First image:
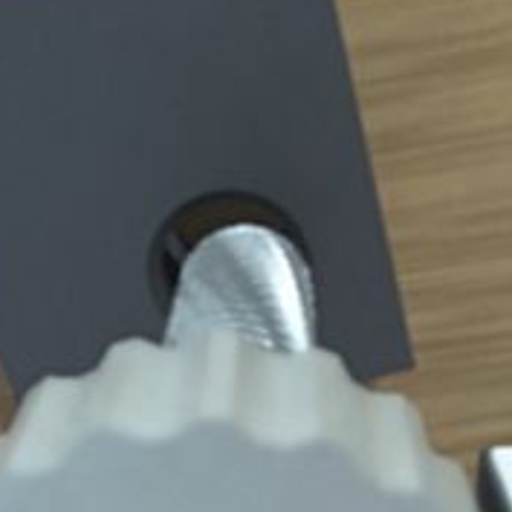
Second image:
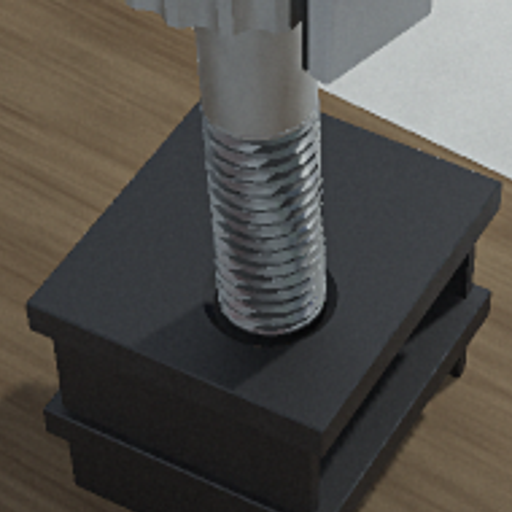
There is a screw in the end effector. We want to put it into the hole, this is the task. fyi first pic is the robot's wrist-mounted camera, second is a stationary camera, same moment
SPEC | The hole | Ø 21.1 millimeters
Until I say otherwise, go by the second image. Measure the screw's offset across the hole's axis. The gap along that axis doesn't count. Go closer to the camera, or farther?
Farther.
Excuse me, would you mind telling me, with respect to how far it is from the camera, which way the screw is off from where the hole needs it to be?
Too near the camera
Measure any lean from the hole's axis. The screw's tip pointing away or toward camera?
toward
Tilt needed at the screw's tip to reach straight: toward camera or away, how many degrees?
Away, 2°
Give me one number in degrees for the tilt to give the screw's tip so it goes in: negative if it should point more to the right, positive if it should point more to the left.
+2°
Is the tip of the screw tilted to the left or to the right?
The tip is tilted to the right.
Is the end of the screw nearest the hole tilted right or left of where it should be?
right
